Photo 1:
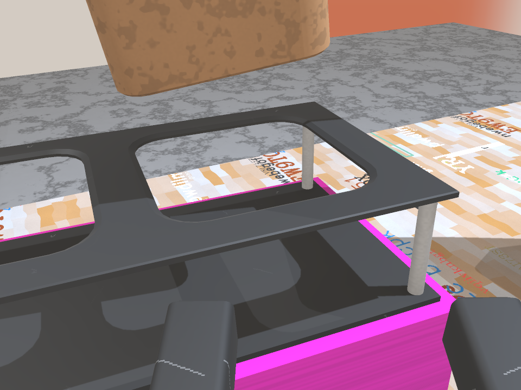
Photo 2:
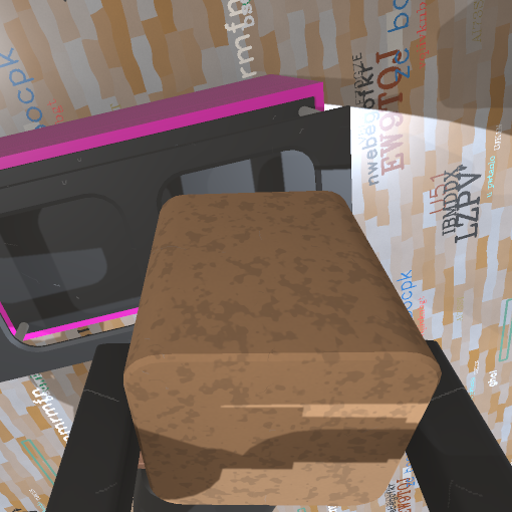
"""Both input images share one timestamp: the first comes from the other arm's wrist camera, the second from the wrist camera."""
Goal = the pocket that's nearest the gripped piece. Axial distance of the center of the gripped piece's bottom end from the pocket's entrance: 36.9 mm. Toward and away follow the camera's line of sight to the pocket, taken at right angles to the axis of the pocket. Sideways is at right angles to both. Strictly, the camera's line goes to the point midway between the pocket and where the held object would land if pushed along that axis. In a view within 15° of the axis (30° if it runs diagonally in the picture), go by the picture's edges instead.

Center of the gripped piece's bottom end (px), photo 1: [212, 39]
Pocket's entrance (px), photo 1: [244, 157]
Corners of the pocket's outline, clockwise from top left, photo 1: [129, 139], [294, 113], [385, 180], [166, 226]
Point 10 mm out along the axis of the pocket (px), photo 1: [243, 128]
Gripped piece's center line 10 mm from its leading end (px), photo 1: [206, 5]
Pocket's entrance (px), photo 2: [246, 236]
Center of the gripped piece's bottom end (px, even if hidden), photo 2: [250, 268]
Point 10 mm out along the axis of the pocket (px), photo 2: [252, 246]
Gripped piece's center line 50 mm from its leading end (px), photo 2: [265, 394]
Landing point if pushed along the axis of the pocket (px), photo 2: [230, 226]
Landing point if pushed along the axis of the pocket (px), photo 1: [220, 153]
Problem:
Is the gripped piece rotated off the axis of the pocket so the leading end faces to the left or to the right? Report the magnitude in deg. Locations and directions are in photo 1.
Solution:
Right, 7.3°
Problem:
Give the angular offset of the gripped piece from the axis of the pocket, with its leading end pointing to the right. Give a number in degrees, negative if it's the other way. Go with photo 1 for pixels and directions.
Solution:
7.3
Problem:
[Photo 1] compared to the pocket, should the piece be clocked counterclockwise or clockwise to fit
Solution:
counterclockwise
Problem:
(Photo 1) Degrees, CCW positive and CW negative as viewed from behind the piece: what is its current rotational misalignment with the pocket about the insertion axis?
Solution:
-8.6°
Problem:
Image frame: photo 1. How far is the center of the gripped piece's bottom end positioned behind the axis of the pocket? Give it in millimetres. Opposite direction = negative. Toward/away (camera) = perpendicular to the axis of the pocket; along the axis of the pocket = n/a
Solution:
4.1
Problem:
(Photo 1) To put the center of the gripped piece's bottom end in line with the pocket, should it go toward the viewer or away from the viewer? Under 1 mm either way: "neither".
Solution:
Toward
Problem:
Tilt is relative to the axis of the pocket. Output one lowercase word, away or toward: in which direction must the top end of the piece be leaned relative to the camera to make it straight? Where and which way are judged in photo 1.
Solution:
away
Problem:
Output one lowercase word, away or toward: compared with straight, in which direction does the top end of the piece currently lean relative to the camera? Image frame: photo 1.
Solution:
toward
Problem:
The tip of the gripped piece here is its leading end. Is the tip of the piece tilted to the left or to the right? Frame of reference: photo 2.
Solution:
The tip is tilted to the right.
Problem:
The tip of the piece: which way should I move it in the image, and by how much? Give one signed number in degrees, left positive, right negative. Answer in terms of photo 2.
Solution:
11.3°
